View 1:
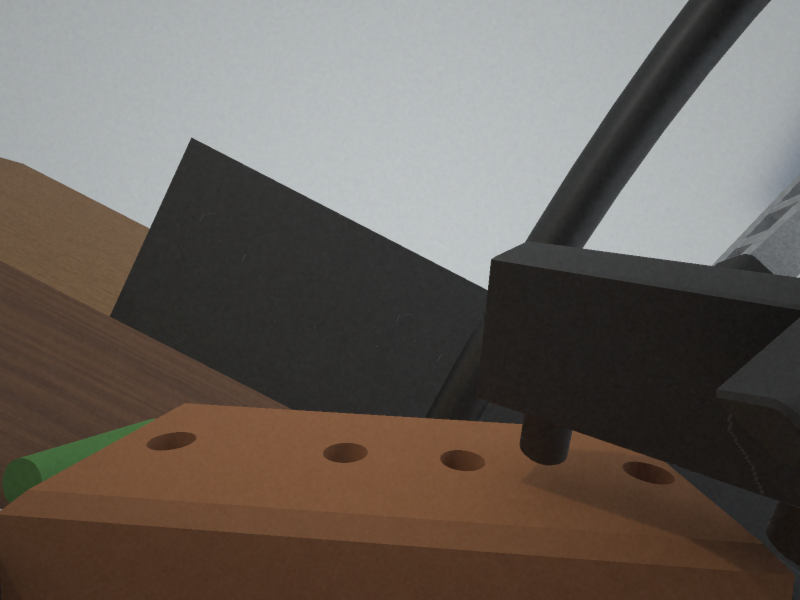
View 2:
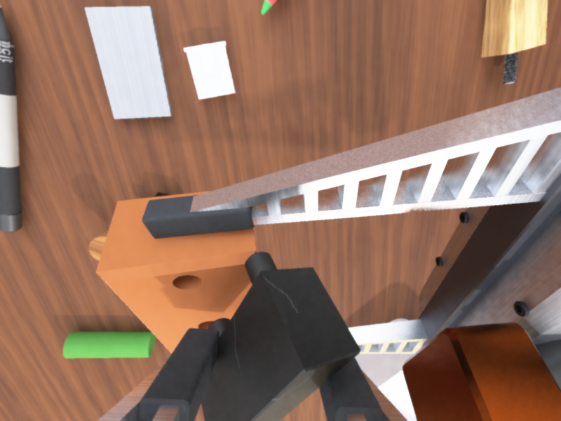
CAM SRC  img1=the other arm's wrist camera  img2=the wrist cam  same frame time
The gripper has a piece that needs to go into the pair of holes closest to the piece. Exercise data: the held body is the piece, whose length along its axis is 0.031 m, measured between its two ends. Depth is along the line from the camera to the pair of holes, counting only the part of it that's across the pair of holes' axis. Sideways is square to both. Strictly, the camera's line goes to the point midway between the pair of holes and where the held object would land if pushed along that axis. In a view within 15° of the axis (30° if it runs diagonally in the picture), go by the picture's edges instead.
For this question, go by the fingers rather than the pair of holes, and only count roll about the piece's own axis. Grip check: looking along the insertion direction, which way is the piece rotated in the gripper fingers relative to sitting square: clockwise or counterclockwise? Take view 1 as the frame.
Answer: Clockwise
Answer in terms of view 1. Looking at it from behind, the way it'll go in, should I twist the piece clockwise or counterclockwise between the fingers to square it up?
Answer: counterclockwise
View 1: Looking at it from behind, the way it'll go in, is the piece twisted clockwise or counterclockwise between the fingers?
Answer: clockwise
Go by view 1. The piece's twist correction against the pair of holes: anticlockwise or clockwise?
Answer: The twist correction is anticlockwise.
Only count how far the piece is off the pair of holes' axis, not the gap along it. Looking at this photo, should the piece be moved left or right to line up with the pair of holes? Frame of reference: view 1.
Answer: It should be moved left.
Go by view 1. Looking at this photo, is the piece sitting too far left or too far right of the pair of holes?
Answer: It's sitting too far right.
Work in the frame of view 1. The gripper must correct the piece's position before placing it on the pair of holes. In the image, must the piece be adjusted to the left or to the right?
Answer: To the left
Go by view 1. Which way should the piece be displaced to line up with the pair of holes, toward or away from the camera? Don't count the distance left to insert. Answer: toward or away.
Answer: away
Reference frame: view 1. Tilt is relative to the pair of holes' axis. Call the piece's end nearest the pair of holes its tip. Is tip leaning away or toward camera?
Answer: away
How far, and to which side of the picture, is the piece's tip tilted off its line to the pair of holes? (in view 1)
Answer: 6° to the left
